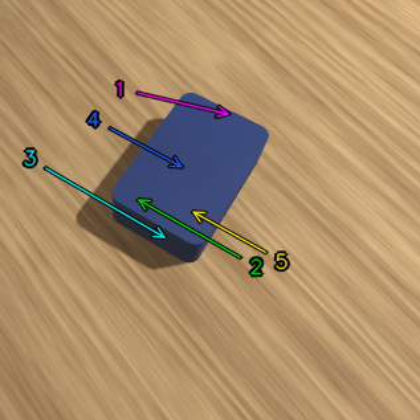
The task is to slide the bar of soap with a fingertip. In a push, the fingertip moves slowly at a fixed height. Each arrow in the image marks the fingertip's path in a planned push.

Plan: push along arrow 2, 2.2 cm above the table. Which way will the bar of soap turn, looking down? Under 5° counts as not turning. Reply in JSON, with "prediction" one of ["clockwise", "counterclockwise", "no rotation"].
{"prediction": "clockwise"}
